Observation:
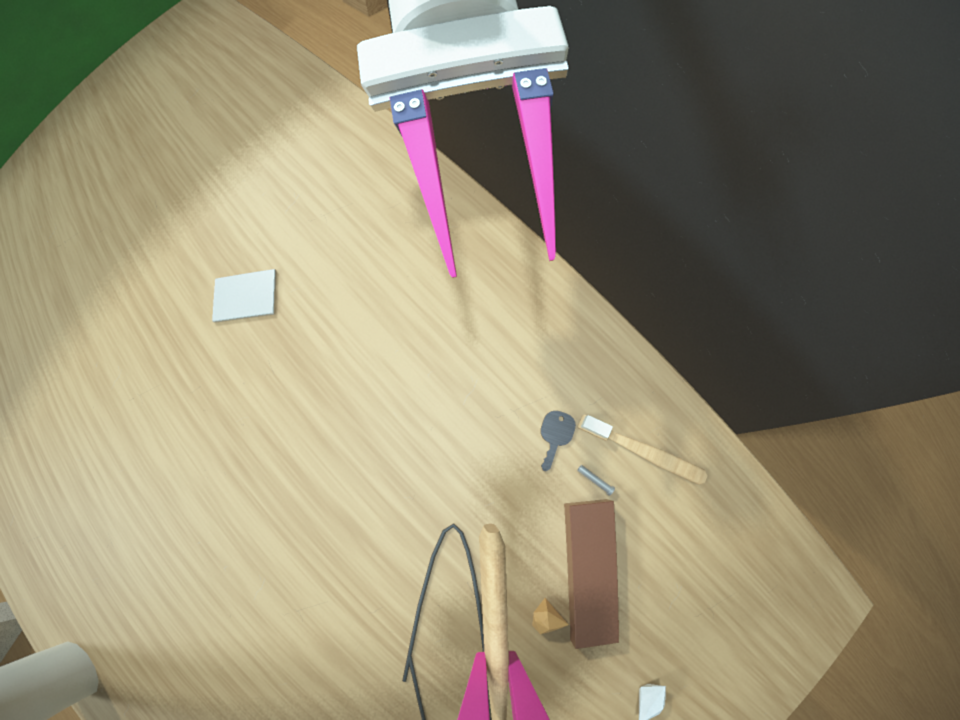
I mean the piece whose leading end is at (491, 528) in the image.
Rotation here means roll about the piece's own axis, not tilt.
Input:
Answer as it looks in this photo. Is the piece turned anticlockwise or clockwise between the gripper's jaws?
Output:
Anticlockwise
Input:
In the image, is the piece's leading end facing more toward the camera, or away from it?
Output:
Toward
